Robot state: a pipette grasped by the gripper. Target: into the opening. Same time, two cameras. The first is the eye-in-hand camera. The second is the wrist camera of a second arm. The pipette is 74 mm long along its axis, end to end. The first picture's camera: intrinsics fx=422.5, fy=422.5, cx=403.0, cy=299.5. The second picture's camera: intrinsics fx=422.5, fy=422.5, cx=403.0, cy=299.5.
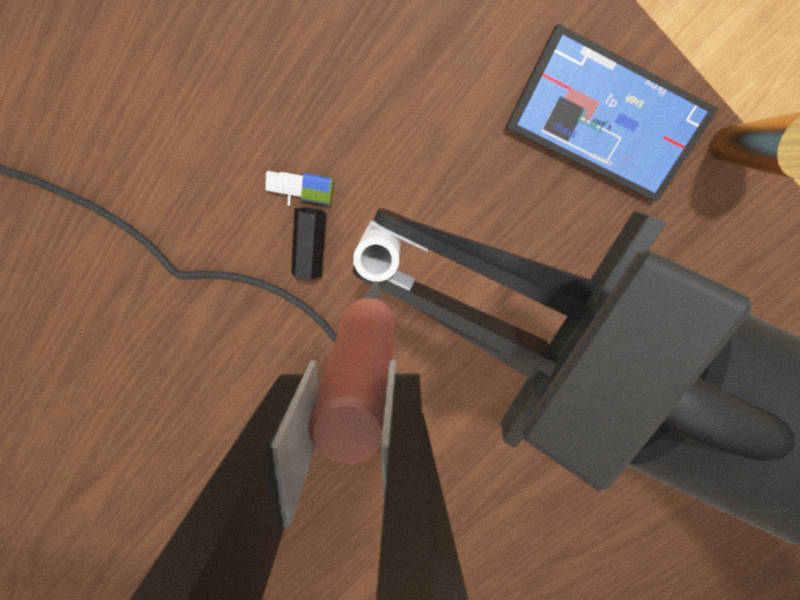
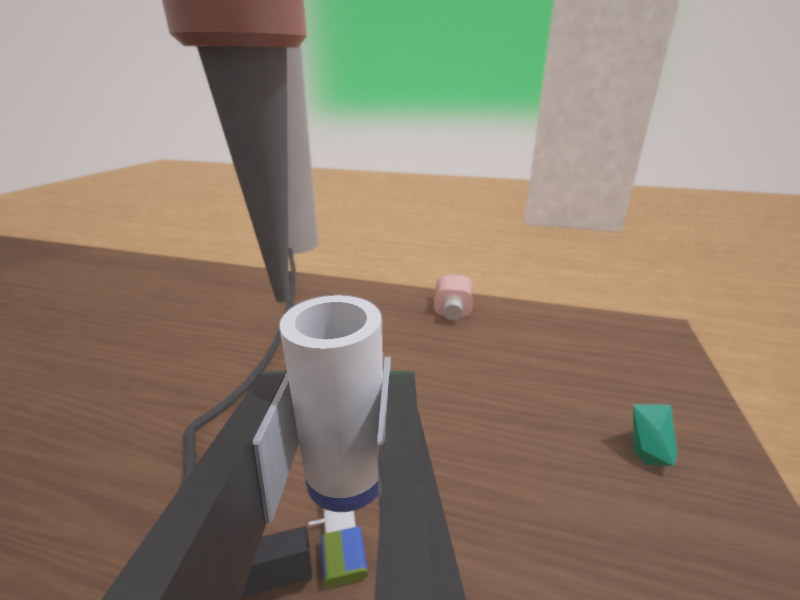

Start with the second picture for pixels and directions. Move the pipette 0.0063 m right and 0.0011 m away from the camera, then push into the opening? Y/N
Yes. It's already straight, so go ahead.
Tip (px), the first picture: (375, 283)
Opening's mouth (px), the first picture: (376, 259)
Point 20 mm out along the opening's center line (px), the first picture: (370, 279)
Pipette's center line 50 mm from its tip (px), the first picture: (361, 360)
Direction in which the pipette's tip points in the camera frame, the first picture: [0.00, -0.36, 0.93]
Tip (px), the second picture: (282, 299)
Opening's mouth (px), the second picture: (331, 319)
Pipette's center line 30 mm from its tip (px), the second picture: (241, 39)
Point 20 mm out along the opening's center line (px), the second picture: (317, 181)
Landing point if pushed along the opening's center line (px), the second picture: (287, 329)
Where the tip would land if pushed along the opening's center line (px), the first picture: (377, 278)
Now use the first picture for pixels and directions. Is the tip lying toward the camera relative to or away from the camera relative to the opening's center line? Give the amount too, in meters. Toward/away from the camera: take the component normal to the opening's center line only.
Away, 0.0061 m
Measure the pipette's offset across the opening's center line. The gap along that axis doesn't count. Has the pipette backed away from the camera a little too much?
Yes
